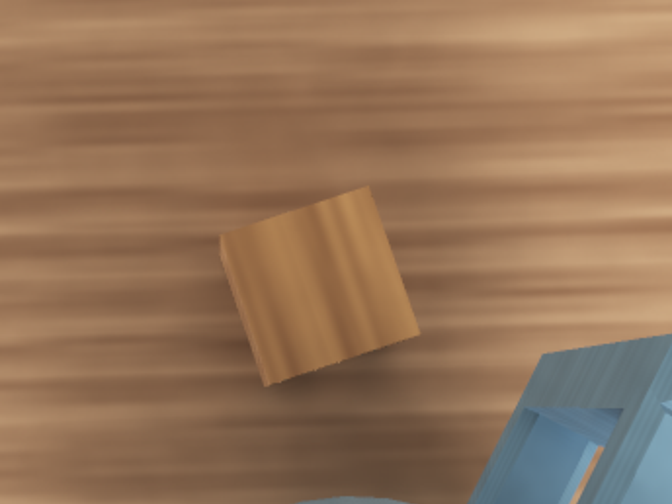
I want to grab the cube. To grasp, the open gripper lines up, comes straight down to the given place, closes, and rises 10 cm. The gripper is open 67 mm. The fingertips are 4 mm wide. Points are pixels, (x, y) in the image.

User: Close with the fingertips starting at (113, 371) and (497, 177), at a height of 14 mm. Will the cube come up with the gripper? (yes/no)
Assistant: yes
